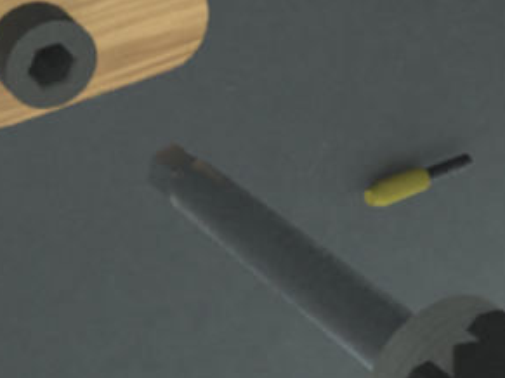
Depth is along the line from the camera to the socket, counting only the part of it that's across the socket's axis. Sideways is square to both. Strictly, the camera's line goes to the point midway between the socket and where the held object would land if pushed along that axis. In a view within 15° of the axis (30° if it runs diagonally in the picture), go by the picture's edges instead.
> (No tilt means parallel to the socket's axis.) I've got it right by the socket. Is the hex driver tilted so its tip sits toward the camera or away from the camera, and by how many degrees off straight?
Tip away from the camera, 15°
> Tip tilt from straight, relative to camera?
15° away from the camera.
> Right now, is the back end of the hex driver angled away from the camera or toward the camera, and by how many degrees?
Toward the camera, 15 degrees
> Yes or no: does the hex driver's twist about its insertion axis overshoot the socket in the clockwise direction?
No
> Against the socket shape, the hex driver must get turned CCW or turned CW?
CW
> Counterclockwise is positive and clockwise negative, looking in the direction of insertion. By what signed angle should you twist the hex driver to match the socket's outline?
-10°
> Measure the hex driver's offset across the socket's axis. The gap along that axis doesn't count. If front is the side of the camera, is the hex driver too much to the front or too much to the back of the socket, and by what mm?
Too much to the back, 0.8 mm.
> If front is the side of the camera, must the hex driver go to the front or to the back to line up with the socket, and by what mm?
To the front, 0.8 mm.
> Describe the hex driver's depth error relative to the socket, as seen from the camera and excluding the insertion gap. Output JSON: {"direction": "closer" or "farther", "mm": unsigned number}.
{"direction": "farther", "mm": 0.8}
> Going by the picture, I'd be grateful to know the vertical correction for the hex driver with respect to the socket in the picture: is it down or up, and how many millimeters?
Down, 1.3 mm
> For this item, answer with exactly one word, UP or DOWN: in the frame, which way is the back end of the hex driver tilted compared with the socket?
UP
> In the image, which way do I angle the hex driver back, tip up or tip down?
Tip up
